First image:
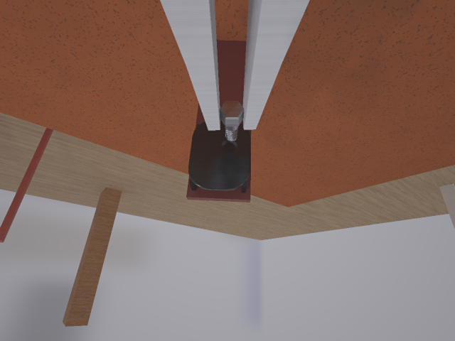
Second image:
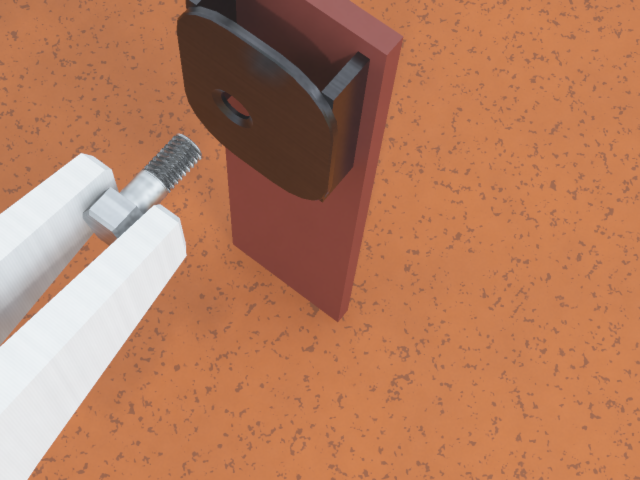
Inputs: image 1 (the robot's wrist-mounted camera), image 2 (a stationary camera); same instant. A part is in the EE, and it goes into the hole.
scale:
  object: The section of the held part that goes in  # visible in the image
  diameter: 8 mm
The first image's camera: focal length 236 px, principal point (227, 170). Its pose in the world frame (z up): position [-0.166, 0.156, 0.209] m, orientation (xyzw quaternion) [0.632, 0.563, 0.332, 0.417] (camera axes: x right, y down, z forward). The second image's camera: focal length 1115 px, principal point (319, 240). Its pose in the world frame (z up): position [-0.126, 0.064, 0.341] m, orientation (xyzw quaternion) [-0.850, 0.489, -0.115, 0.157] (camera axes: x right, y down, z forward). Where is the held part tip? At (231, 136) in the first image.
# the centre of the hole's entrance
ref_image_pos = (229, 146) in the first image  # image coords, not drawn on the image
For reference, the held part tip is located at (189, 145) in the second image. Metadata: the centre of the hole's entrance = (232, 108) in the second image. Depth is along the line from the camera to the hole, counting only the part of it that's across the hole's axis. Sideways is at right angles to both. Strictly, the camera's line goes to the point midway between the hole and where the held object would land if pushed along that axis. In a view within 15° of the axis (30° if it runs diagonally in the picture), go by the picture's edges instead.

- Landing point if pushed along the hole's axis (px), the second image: (226, 105)

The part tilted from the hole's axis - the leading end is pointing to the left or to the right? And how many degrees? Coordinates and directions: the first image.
0 degrees

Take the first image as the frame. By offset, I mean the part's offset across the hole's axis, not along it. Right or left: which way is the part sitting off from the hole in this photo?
right

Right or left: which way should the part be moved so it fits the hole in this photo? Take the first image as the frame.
left
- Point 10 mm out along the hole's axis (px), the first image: (229, 138)
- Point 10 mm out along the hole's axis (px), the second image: (203, 140)
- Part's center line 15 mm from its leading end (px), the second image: (143, 193)
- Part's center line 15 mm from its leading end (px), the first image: (231, 122)
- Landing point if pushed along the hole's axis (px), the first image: (231, 146)

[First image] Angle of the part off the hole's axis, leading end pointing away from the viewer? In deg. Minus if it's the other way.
+1

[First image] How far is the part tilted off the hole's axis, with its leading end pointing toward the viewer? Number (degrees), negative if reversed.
-1
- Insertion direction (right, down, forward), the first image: [0.01, 0.43, 0.90]
